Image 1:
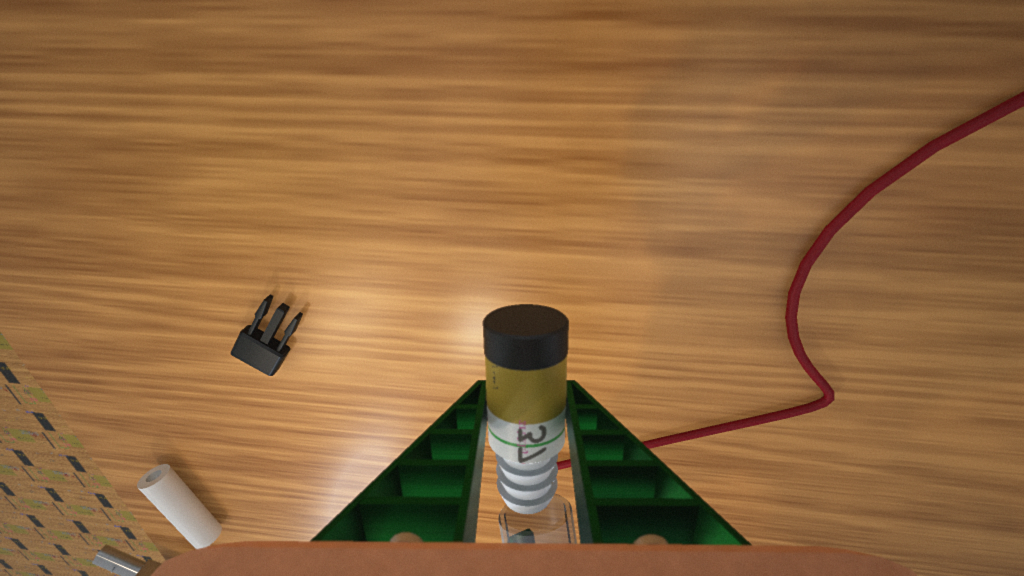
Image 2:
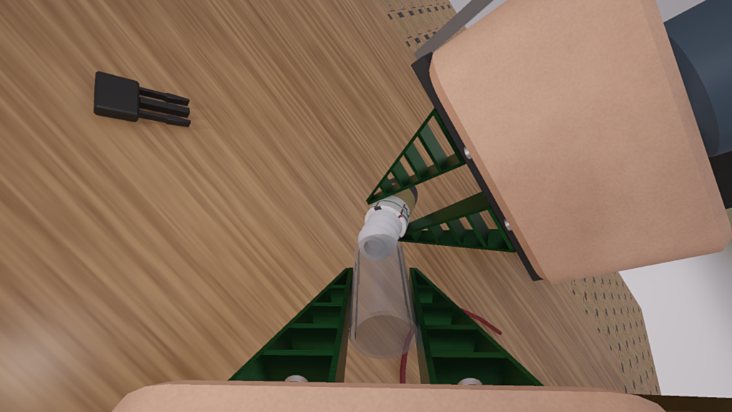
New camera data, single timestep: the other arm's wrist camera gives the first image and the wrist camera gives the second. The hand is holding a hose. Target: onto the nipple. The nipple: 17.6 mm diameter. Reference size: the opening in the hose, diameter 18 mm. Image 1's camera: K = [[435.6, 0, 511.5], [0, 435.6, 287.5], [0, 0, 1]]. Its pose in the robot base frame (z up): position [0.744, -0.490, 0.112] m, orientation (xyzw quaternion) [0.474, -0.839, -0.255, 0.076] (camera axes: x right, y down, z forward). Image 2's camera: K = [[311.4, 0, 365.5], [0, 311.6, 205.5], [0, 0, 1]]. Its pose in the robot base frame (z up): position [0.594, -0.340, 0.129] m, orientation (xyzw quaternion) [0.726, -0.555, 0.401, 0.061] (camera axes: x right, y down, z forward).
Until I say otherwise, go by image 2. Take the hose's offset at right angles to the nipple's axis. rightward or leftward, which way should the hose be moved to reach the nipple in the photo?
leftward
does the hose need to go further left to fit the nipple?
yes
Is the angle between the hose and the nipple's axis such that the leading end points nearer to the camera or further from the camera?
Further
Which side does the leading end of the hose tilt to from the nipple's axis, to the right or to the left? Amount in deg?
16 degrees left
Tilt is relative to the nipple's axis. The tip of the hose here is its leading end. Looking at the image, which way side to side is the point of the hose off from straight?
Left
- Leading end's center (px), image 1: (534, 511)
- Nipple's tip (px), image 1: (527, 495)
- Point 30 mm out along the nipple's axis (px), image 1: (527, 571)
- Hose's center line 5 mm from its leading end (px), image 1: (537, 528)
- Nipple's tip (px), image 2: (373, 248)
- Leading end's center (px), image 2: (378, 254)
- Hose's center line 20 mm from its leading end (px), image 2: (380, 286)
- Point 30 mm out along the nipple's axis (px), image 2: (349, 296)
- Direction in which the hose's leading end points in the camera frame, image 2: [0.00, -0.46, 0.89]
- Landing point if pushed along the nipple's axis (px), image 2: (380, 250)
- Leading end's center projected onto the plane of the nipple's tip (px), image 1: (534, 502)
